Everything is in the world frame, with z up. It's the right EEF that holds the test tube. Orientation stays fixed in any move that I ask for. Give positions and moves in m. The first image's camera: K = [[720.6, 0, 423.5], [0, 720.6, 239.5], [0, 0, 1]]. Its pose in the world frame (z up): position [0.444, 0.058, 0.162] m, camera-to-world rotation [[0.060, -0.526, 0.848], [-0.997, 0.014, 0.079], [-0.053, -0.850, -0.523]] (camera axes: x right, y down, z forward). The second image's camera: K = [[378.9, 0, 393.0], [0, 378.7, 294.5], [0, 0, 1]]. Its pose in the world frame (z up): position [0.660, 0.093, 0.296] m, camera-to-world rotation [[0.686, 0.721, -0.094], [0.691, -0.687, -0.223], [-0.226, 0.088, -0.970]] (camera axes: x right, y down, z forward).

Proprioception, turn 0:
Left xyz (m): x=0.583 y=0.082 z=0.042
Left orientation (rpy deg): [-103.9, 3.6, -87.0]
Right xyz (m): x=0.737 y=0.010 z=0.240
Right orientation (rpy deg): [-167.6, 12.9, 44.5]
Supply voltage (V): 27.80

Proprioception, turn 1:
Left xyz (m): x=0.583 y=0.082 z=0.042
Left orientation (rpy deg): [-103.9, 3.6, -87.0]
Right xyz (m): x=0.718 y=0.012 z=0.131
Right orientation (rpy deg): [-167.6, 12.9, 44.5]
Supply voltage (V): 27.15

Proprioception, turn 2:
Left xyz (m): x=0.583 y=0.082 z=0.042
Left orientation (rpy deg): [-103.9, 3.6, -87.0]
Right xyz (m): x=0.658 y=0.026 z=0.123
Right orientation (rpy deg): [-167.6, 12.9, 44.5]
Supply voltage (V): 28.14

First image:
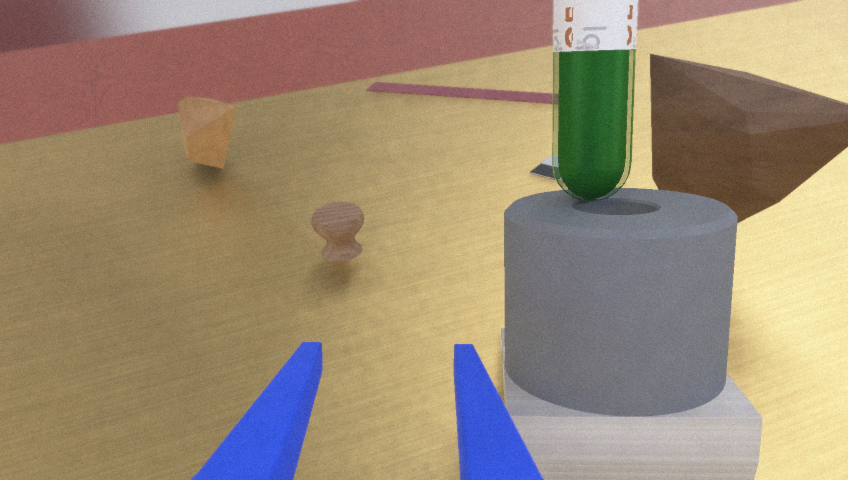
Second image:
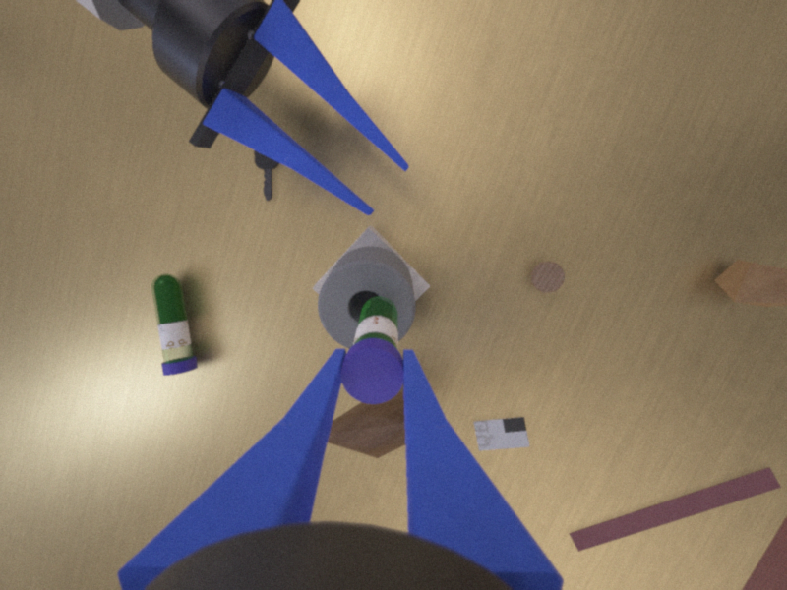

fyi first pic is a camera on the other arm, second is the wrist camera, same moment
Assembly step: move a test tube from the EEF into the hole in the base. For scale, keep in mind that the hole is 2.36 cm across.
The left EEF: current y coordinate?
0.082 m
